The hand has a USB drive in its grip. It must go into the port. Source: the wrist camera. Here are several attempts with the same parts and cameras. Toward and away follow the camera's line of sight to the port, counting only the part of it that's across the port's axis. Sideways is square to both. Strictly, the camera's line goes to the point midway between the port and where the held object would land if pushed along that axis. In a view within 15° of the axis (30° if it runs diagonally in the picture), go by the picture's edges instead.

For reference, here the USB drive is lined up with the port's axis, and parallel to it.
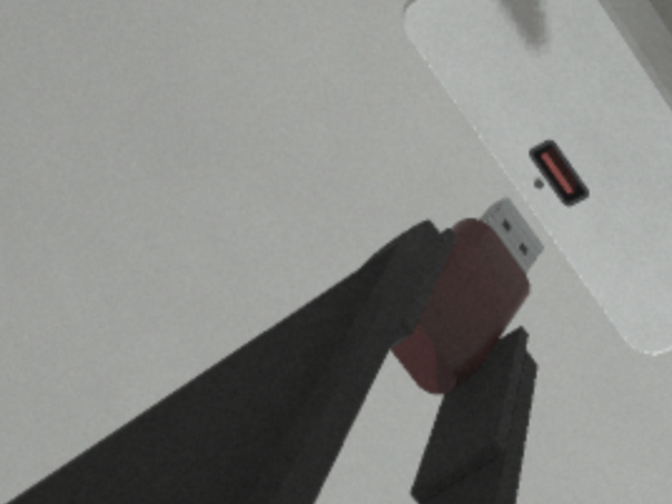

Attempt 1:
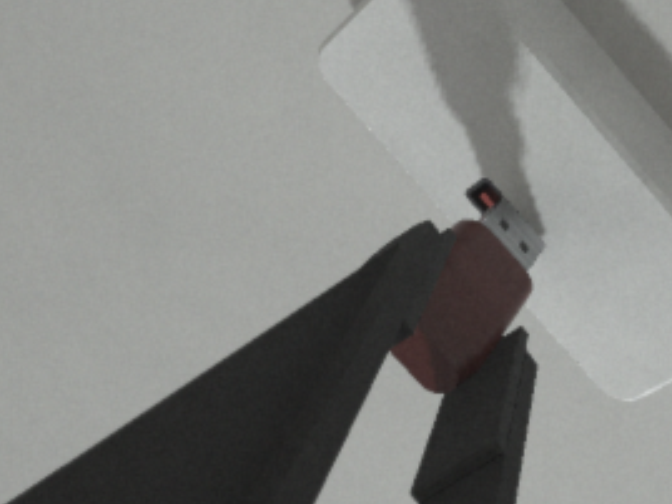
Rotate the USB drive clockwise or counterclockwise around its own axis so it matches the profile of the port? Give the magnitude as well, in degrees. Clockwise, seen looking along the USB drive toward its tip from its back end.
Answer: Counterclockwise, 0.7 degrees
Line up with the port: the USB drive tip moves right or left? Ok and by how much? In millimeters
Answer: Left, 4.1 mm
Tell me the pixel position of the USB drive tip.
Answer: (518, 226)
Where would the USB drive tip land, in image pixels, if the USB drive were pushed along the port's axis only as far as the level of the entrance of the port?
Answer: (521, 222)

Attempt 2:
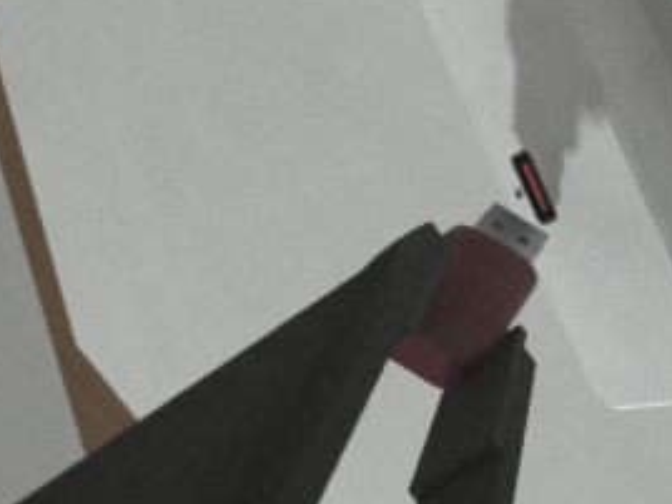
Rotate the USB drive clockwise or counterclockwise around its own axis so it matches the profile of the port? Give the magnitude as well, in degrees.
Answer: Clockwise, 28.7 degrees
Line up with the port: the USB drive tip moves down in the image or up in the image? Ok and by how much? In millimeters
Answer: Up, 5.2 mm
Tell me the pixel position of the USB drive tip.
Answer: (518, 226)
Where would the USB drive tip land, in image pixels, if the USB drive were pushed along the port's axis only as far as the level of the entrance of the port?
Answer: (544, 213)

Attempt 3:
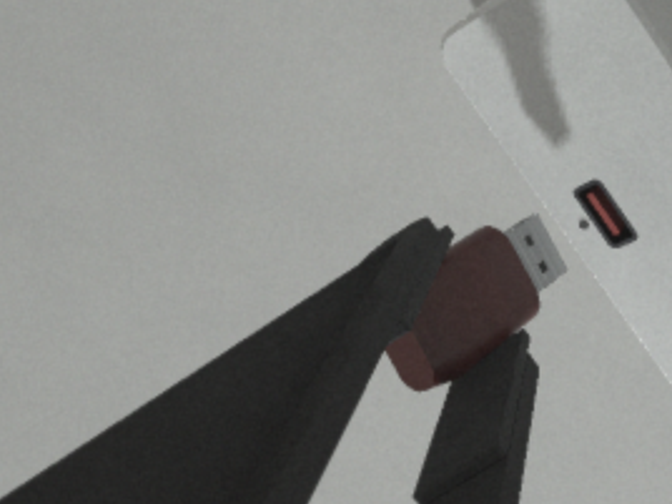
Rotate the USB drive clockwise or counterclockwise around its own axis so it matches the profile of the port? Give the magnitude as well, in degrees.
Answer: Counterclockwise, 0.4 degrees
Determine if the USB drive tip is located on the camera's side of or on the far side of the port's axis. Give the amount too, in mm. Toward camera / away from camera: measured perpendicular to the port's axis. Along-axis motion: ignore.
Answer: Far side, 4.5 mm
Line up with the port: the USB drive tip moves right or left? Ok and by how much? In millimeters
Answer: Right, 5.9 mm
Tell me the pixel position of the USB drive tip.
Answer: (545, 244)
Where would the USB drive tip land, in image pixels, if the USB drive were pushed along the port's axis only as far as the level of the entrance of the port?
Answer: (569, 211)

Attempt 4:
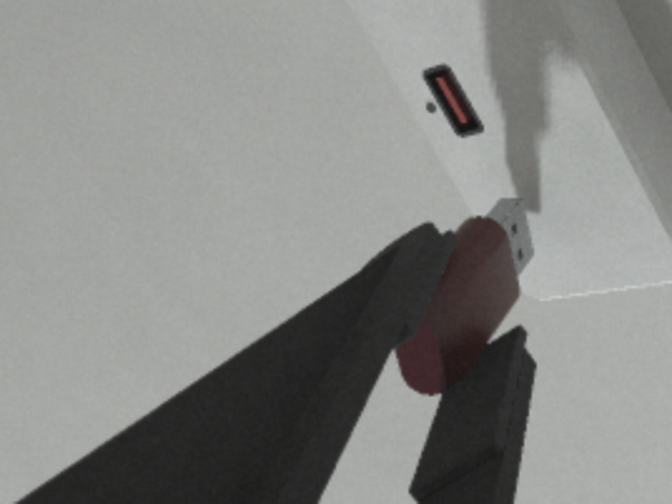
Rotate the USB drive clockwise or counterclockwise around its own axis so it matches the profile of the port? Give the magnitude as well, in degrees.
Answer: Counterclockwise, 15.9 degrees
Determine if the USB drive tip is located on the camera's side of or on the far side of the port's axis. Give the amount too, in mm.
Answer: Far side, 8.9 mm
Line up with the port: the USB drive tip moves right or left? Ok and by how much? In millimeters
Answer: Left, 23.9 mm
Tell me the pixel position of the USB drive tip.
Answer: (518, 226)
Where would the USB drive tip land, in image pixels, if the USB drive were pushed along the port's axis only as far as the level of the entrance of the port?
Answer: (527, 214)
